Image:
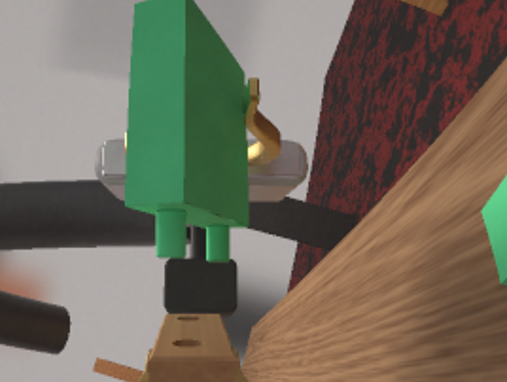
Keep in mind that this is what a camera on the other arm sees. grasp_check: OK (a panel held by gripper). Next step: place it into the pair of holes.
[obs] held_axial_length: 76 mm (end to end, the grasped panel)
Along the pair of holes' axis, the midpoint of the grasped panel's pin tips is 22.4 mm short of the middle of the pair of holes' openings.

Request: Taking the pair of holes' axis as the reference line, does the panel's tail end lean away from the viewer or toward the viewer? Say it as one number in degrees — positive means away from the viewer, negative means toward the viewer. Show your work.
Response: If it were straight, the panel would be seen about 87° from end-on
It's seen about 92° from end-on
Its tail end leans 92 - 87 = 5° away from the viewer, so its tip points toward the viewer
Final answer: 5

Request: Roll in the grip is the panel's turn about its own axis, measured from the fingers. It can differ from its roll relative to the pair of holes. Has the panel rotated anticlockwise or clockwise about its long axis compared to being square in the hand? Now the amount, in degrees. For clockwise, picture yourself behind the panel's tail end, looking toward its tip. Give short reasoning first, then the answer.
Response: Across its tip, its midline runs from (186, 260) to (210, 259)
Square in the fingers, that would run from (184, 259) to (210, 259)
So it's rolled about 23° clockwise
Final answer: 23° clockwise

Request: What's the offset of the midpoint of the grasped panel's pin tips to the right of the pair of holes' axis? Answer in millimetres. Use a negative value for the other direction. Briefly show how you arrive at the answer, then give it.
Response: Tip at (197, 259), pair of holes at (188, 329)
Gap along the axis ≈ 22.4 mm
Pushed straight in, it lands at (197, 331)
Its miss has a component of 9.6 px to the right
Scale that way ≈ 3.15 px/mm
Offset = 9.6 / 3.15 = 3.0 mm
Final answer: 3.0

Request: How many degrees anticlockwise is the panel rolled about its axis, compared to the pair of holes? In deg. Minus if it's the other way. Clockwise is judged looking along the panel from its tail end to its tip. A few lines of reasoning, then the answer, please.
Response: Across its tip, its midline runs from (186, 260) to (210, 259)
Matched to the pair of holes, that would run from (184, 259) to (210, 259)
So it's rolled about 23° clockwise
Final answer: -23
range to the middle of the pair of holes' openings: 13.7 cm
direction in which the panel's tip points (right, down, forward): [0.00, 1.00, -0.04]
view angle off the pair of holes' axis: 78°
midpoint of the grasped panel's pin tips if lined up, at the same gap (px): (188, 259)
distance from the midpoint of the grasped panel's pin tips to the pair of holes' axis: 4.2 mm
